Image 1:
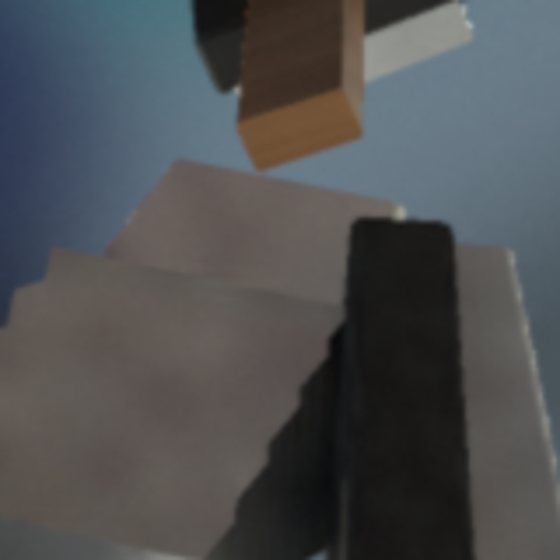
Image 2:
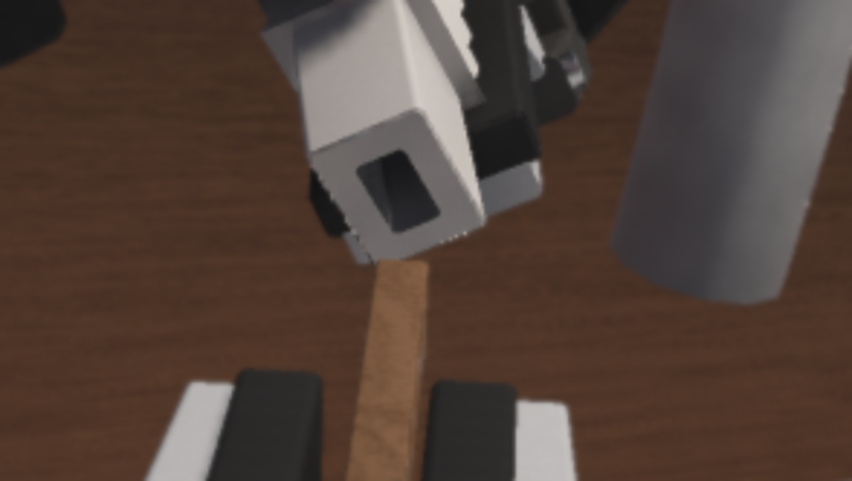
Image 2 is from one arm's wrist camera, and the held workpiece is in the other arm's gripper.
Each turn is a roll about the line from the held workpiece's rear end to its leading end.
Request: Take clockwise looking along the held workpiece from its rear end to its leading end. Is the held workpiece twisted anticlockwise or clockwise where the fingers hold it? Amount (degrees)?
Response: clockwise, 1°
